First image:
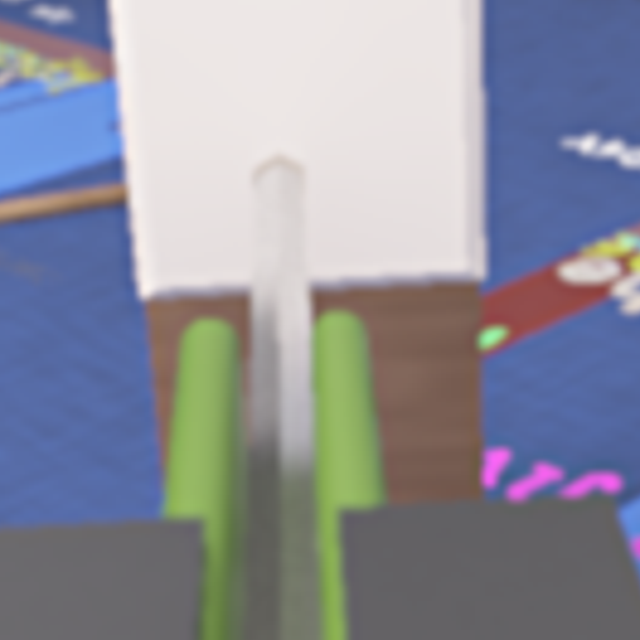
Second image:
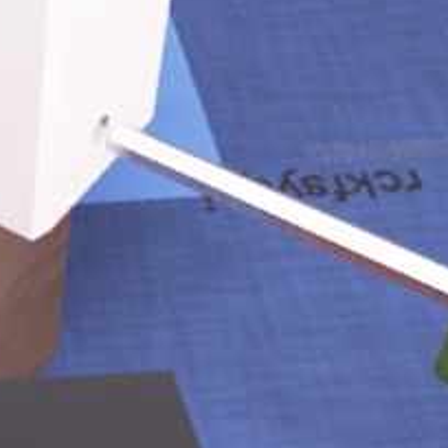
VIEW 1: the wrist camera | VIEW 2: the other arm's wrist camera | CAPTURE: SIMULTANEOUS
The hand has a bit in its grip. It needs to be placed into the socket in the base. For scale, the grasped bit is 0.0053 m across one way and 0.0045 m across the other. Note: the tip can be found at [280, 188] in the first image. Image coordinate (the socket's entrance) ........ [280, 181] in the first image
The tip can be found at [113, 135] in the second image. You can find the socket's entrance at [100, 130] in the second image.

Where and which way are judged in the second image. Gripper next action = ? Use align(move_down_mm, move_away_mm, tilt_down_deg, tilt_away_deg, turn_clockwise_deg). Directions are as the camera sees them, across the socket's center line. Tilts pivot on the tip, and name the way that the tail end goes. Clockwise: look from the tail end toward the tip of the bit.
align(0.0, 0.0, 0, 0, 0)
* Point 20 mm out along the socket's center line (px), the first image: [281, 257]
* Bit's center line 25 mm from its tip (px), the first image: [281, 289]
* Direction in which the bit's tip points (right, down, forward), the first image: [-0.03, -0.38, 0.92]
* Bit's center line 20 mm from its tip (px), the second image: [233, 189]
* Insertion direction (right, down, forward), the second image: [-0.81, -0.41, 0.42]
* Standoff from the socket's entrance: 2 mm
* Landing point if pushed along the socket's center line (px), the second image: [100, 129]
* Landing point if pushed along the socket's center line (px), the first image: [280, 180]
